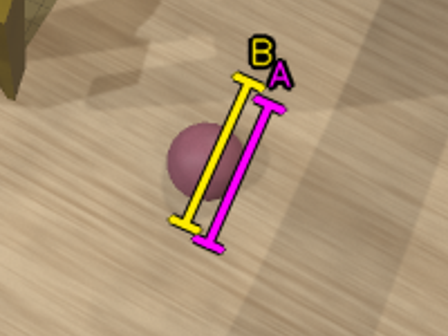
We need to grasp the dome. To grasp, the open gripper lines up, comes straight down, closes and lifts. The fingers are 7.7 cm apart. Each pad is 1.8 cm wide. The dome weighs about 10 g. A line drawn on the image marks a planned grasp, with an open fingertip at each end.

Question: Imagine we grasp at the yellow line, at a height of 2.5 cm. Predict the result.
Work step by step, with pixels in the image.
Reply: Open fingertips: [184, 224] and [248, 81]
Way in: clear.
Between the pads: nothing. They close 0.5 cm short of it.
Answer: The fingers miss it, and close on air.
